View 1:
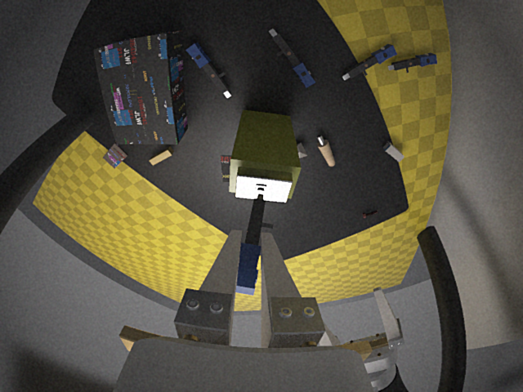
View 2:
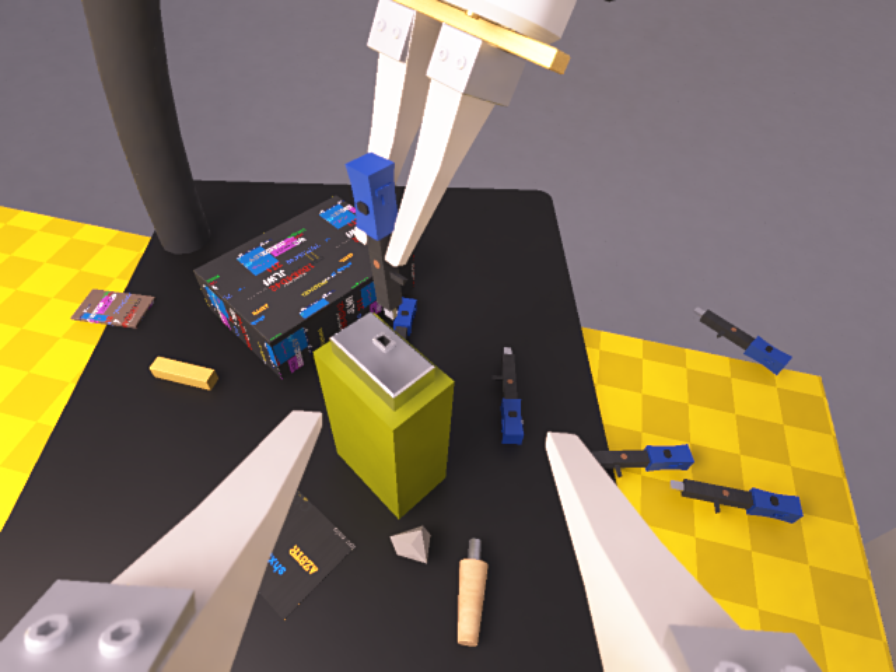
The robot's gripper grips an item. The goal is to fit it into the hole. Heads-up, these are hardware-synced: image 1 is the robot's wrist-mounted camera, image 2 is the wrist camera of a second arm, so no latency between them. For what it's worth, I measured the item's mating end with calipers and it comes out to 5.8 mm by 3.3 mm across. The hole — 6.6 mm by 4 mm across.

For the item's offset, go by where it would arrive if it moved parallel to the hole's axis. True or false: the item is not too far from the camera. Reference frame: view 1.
True

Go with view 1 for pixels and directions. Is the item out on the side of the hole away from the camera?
No

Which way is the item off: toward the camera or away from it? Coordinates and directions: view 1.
Toward the camera, 6 mm.

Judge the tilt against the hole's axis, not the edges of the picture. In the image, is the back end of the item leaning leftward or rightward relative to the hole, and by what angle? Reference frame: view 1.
Leftward, 5.9°

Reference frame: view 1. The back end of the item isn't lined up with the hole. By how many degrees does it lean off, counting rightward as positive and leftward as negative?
-5.9°

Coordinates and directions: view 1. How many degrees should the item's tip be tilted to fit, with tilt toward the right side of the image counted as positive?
-5.9°
